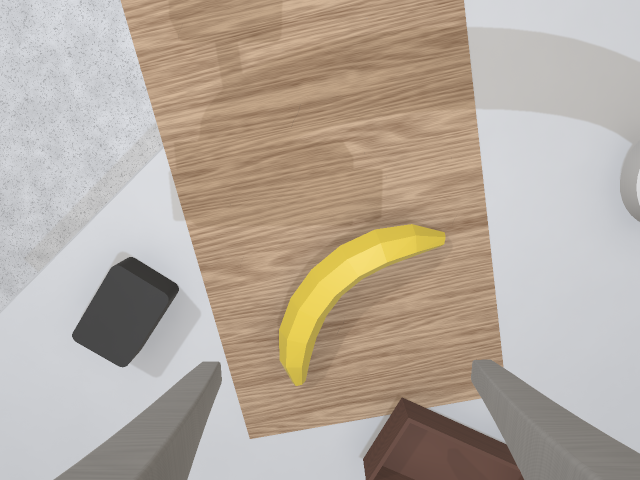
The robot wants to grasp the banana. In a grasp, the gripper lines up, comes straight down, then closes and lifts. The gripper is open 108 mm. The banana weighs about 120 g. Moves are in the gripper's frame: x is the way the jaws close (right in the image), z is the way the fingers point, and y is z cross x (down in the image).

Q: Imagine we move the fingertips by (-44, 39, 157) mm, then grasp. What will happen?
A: It slips out of the fingers as they lift.

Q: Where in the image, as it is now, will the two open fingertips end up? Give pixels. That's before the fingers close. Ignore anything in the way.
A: (219, 307) and (346, 307)

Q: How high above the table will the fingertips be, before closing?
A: 21 mm

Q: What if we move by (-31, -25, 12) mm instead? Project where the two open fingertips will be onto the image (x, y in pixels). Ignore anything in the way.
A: (155, 306) and (397, 304)

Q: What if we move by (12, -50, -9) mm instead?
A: (237, 267) and (524, 265)

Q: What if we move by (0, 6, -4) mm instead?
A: (220, 389) and (473, 387)

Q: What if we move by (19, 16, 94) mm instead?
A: (285, 314) and (445, 313)

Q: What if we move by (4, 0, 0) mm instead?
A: (230, 371) and (481, 369)

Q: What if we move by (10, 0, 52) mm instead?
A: (262, 319) and (454, 318)

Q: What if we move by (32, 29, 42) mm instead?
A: (300, 374) and (495, 373)
